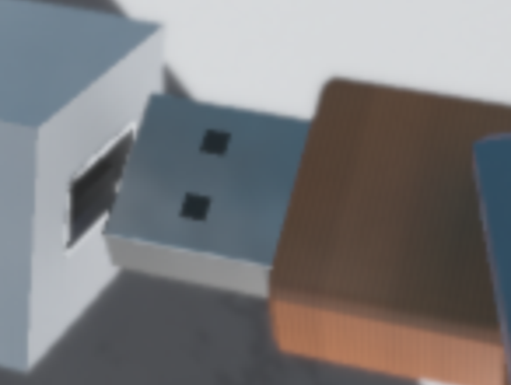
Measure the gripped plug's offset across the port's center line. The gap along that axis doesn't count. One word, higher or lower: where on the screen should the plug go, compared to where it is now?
lower
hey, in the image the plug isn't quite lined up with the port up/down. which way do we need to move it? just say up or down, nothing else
down
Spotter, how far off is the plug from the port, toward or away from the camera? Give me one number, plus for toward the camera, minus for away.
+1.3 mm
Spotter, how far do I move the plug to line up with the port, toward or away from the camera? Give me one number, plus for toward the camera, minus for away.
-1.3 mm
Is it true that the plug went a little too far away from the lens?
No
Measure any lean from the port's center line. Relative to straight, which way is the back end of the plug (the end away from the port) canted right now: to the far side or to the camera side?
Far side
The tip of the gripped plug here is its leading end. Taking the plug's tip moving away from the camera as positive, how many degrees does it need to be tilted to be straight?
3°
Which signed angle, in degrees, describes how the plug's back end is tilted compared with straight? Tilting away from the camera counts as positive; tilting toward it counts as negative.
+3°
